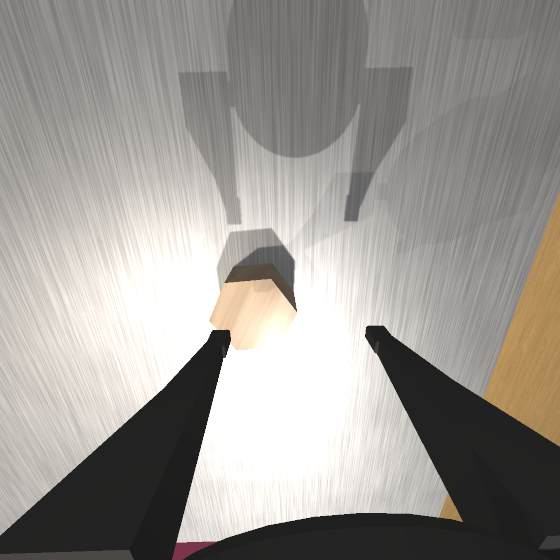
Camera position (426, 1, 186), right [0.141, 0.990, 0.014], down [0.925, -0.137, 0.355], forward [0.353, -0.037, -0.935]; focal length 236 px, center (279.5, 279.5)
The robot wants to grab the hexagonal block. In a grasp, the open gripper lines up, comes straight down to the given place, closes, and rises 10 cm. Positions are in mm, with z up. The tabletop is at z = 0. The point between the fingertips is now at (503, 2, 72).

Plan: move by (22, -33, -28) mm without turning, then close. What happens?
The fingers miss it, and close on air.

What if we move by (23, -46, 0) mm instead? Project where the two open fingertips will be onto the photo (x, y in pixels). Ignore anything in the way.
(164, 377) and (290, 373)

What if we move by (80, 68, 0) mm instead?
(355, 422) and (467, 418)
